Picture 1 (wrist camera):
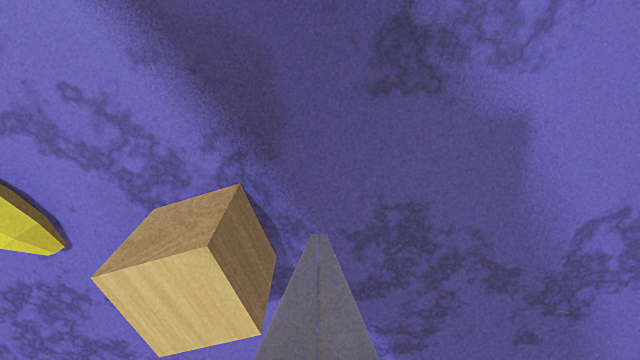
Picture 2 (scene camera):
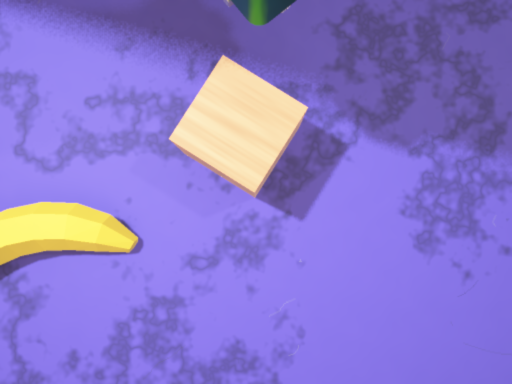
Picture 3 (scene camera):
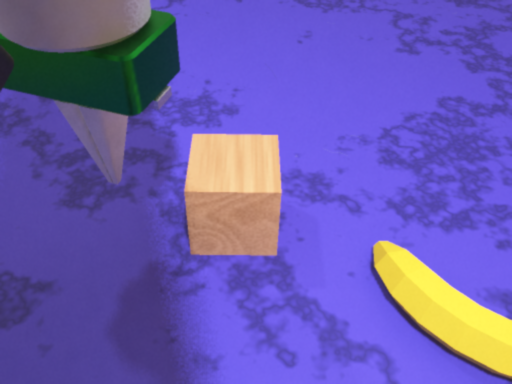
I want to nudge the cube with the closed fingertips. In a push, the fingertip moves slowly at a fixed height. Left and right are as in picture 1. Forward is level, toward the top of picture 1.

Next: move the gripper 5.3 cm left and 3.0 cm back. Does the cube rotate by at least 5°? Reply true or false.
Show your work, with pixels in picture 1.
The push goes from (318, 237) to (210, 287).
In picture 1, it goes mostly left.
The center of mass is at (201, 265). Projected to the push's height, it's at (184, 298).
The push's line passes through the center of mass.
Pushing left, through the center of mass, slides it with almost no turn.
Answer: false

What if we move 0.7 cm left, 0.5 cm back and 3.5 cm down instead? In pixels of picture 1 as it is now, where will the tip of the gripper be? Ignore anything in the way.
(306, 205)

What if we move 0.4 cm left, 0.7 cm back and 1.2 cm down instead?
(311, 233)

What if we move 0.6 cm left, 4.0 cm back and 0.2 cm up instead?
(306, 305)
